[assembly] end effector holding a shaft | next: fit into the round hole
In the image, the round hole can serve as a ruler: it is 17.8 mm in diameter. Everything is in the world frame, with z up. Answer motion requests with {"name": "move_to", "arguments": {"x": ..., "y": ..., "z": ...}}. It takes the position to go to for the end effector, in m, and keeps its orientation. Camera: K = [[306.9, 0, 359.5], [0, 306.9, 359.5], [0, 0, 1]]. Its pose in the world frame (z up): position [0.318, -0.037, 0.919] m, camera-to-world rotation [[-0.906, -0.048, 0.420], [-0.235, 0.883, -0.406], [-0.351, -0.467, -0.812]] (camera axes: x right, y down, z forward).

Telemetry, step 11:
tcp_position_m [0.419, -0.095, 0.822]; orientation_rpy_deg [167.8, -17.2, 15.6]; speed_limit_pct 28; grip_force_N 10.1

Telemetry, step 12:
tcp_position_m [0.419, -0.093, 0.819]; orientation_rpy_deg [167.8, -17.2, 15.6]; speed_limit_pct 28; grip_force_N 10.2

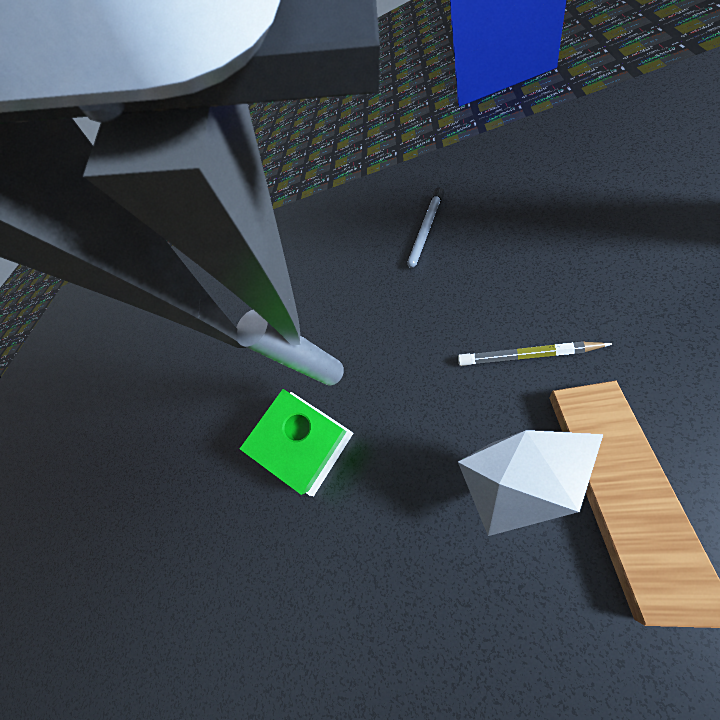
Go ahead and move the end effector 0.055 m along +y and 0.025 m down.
{"name": "move_to", "arguments": {"x": 0.419, "y": -0.038, "z": 0.794}}
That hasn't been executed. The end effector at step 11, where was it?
[0.419, -0.095, 0.822]
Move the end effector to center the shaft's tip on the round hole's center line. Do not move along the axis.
{"name": "move_to", "arguments": {"x": 0.438, "y": -0.056, "z": 0.821}}
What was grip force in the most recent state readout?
10.2 N
